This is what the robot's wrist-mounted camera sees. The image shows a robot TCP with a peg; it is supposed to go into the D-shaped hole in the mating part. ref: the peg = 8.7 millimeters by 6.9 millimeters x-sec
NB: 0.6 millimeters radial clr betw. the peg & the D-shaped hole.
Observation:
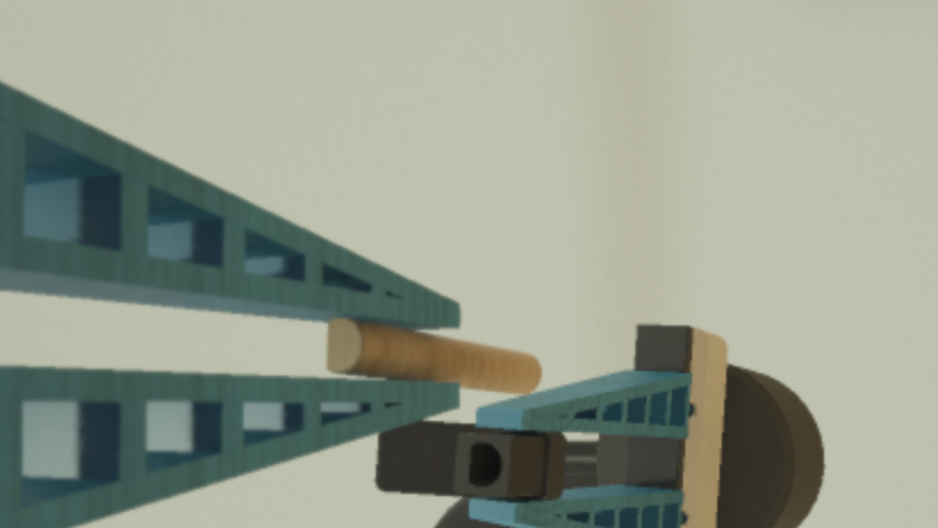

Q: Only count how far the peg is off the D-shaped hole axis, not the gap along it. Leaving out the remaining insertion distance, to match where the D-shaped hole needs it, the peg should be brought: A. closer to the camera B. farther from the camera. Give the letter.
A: B

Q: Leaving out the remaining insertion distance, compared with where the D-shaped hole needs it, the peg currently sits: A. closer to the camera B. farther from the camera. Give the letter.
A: A

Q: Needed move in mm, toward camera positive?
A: -14.0 mm

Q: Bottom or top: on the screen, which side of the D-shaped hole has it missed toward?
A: top

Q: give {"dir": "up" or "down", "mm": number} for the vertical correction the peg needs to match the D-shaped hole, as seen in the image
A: {"dir": "down", "mm": 19.7}

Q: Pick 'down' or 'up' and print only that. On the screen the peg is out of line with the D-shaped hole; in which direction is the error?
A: up
